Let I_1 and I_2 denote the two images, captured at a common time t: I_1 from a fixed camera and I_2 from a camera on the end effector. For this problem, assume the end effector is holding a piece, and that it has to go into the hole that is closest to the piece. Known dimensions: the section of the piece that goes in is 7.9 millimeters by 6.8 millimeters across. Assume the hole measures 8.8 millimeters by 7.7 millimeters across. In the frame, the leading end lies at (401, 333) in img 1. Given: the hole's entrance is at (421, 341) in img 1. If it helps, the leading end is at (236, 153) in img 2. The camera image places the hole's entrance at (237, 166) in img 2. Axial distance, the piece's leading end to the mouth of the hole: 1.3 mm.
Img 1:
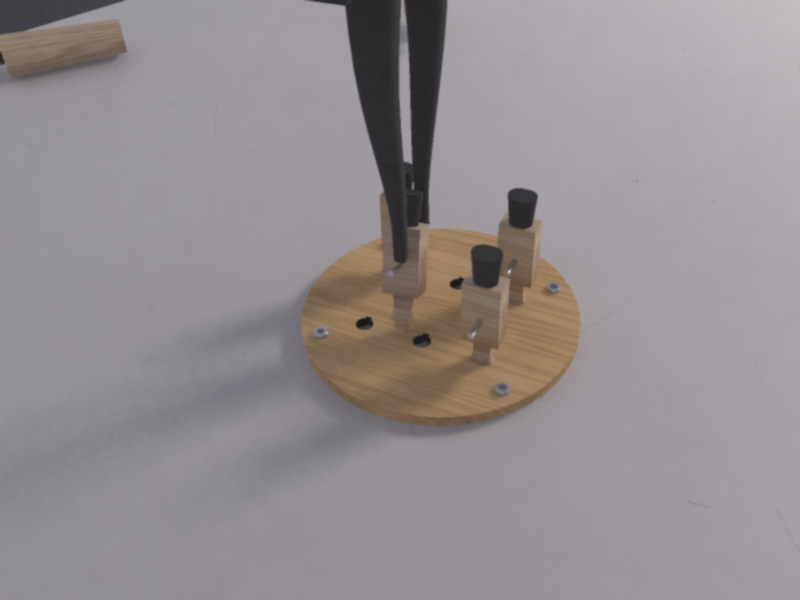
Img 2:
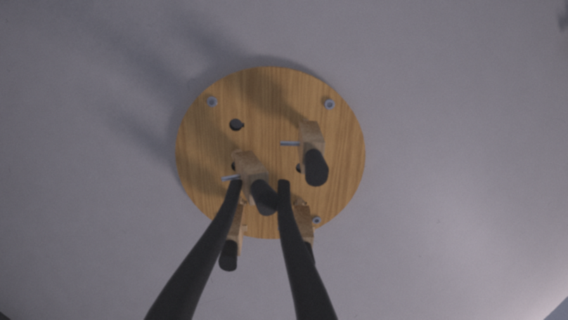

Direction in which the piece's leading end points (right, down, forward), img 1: [-0.04, 0.93, 0.36]

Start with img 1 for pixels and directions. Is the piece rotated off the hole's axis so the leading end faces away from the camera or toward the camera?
Toward

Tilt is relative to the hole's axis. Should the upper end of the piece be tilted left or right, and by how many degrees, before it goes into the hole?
Left, 4.3 degrees

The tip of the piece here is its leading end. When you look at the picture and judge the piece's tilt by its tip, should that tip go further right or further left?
The tip should go further right.
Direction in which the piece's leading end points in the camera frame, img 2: [-0.36, -0.35, 0.86]

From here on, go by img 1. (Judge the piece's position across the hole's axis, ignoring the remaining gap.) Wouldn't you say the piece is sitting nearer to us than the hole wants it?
No

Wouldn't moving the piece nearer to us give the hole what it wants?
Yes
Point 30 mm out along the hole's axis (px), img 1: (420, 285)
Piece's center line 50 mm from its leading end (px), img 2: (261, 192)
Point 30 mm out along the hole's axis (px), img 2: (230, 193)
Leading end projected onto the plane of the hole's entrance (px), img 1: (401, 335)
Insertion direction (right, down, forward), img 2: [-0.02, -0.45, 0.89]
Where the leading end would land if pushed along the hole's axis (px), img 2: (236, 152)

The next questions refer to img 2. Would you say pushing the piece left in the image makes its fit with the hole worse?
Yes

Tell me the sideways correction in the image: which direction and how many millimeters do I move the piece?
Right, 2.7 mm
